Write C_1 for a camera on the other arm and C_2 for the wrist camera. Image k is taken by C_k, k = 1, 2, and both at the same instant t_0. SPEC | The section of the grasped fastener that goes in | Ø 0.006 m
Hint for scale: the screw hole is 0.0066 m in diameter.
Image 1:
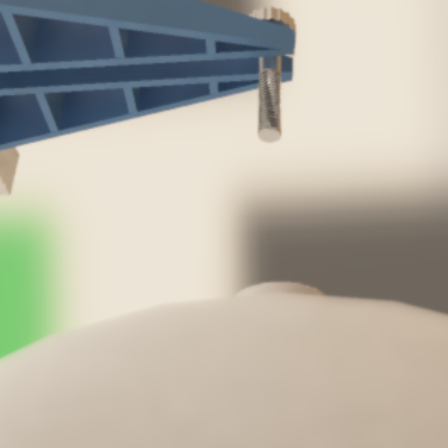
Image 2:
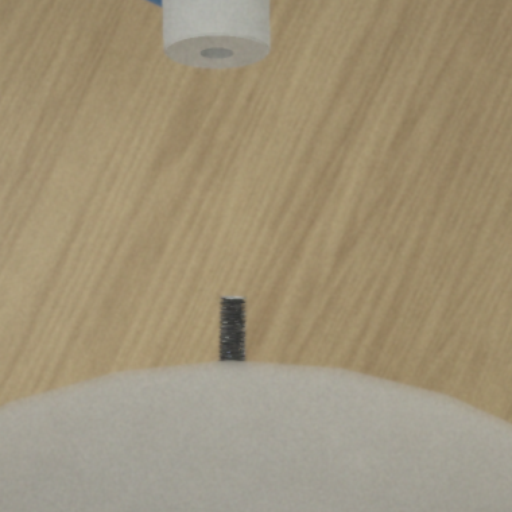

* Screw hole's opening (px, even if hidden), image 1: [279, 302]
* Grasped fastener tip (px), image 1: [269, 136]
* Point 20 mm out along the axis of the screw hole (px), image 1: [279, 222]
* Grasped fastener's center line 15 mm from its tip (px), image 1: [269, 89]
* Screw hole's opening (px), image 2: [216, 53]
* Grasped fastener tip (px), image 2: [233, 295]
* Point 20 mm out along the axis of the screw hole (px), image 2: [218, 158]
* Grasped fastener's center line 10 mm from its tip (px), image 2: [232, 346]
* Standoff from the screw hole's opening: 46.8 mm
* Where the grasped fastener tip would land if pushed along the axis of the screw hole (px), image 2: [230, 49]
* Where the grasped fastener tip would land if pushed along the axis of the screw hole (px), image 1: [269, 307]

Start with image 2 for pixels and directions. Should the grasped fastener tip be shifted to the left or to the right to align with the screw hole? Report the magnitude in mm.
Left, 2.6 mm

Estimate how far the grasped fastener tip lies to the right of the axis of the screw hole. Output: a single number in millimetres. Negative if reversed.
2.6

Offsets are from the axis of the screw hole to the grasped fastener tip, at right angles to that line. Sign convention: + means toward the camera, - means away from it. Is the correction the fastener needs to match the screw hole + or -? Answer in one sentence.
The correction is -.

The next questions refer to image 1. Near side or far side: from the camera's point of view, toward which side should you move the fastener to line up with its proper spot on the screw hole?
Near side
